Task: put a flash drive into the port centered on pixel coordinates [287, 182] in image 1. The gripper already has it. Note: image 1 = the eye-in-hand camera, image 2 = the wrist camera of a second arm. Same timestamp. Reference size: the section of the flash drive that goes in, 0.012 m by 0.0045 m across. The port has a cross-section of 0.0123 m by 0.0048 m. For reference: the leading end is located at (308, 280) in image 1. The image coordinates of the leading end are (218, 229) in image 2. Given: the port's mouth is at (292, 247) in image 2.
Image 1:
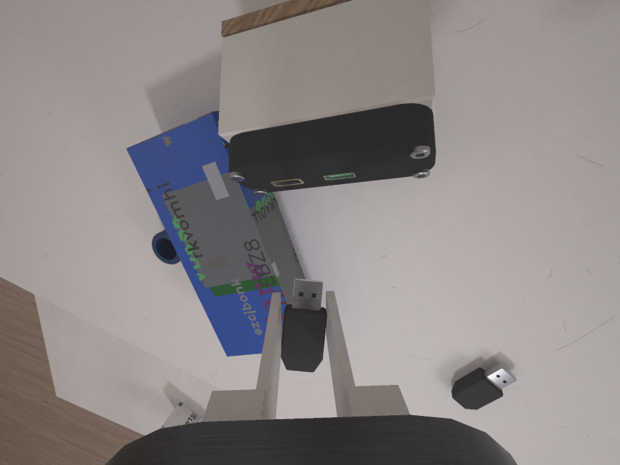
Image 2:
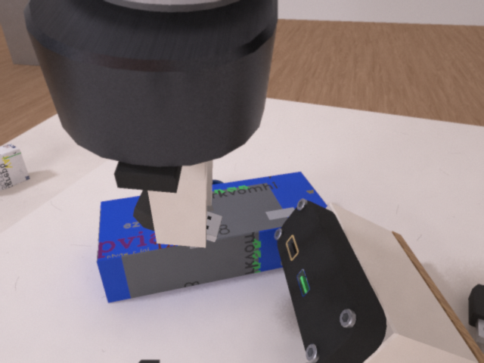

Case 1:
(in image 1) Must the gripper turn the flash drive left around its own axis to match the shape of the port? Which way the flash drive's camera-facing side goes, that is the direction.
Yes
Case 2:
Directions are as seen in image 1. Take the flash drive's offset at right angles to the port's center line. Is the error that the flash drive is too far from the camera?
No
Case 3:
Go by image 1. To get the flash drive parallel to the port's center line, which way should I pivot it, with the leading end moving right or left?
Left
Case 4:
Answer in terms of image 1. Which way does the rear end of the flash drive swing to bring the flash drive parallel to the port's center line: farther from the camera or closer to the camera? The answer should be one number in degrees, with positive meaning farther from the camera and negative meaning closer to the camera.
-13
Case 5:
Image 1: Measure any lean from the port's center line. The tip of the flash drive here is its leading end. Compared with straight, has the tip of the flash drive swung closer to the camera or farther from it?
closer
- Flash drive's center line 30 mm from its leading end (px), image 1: (301, 350)
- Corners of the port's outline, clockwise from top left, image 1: (272, 182), (298, 179), (301, 182), (277, 185)
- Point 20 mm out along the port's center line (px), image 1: (286, 225)
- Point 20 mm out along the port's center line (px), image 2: (259, 234)
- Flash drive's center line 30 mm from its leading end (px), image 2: (154, 207)
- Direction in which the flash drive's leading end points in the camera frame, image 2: [0.94, 0.33, 0.12]
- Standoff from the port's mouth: 44.2 mm
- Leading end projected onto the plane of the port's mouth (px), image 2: (297, 260)
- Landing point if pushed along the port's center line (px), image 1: (308, 179)
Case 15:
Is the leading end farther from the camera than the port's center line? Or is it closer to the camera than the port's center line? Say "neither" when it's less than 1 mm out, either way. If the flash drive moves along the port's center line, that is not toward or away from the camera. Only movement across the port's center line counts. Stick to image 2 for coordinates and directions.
Closer
